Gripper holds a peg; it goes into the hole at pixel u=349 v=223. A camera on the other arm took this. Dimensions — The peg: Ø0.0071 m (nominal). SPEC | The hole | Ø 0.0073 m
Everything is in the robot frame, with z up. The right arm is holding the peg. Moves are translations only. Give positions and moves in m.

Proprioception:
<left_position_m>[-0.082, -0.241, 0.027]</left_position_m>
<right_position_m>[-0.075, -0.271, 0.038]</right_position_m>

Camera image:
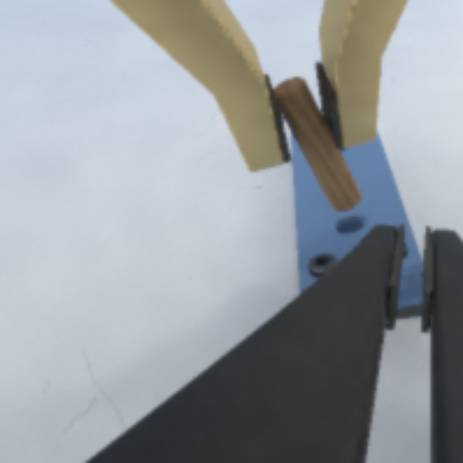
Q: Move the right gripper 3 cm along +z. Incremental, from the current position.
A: [0.000, 0.000, 0.030]
